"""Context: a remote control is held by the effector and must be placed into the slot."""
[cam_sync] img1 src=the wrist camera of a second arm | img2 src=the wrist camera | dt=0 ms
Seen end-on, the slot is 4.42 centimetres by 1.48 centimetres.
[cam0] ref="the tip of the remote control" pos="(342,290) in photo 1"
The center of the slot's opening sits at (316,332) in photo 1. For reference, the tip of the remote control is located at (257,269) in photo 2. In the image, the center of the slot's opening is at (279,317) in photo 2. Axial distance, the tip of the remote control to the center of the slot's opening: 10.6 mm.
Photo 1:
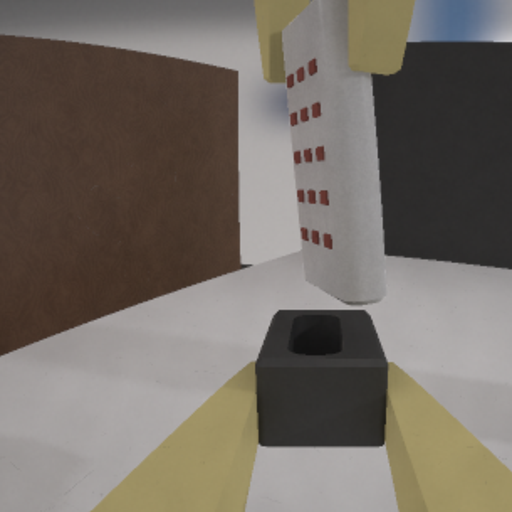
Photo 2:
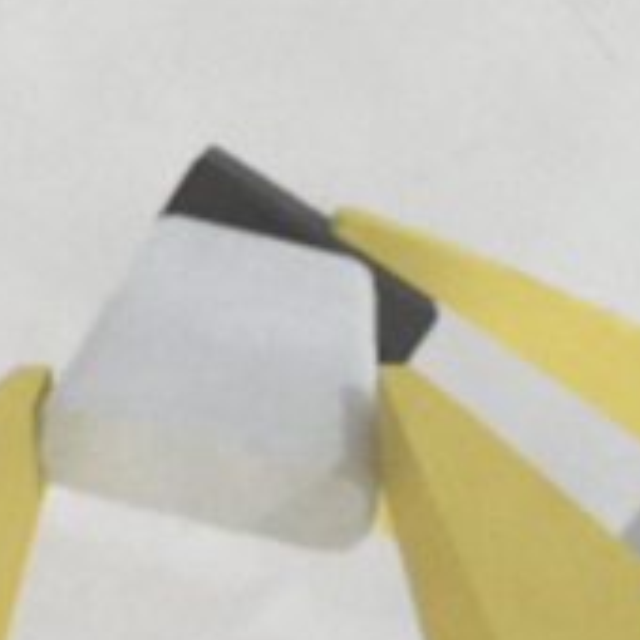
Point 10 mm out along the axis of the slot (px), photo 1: (316,298)
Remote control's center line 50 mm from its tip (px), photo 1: (328,123)
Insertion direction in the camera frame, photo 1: [-0.01, 0.95, 0.31]
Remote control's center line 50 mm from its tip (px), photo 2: (230,372)
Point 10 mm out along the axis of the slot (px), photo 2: (277,330)
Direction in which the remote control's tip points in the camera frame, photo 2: [0.11, -0.36, 0.93]
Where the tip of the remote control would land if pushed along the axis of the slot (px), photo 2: (261,257)
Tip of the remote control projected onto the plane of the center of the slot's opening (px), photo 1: (342,324)

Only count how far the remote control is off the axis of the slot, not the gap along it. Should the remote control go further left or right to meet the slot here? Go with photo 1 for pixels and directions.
left

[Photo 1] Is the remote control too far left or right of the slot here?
right

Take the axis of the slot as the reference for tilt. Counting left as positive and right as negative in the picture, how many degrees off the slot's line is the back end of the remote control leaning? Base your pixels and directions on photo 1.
5°

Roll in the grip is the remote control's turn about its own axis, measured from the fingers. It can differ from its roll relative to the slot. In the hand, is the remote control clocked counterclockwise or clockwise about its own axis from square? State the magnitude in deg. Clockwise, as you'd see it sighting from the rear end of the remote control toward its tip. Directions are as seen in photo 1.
Clockwise, 13°

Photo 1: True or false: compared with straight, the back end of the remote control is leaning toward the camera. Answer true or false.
true

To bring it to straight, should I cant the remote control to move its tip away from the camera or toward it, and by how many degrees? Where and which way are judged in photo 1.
Tip toward the camera, 3°

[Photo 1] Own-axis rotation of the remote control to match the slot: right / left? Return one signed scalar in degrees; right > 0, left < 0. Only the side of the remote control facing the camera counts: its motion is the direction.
-19

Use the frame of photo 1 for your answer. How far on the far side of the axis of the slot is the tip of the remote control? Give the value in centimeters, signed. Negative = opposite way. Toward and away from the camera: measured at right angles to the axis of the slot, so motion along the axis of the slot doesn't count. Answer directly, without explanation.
0.94

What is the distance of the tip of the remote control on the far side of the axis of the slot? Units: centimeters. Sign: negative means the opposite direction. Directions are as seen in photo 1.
0.94

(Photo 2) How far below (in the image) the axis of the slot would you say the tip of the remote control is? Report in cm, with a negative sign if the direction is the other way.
-1.17

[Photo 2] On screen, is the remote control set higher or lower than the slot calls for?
higher

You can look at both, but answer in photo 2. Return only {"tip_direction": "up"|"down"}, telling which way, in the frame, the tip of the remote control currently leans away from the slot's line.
{"tip_direction": "up"}

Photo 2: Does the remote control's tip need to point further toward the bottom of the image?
Yes

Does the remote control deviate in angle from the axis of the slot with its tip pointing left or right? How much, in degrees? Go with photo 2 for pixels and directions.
Right, 1°
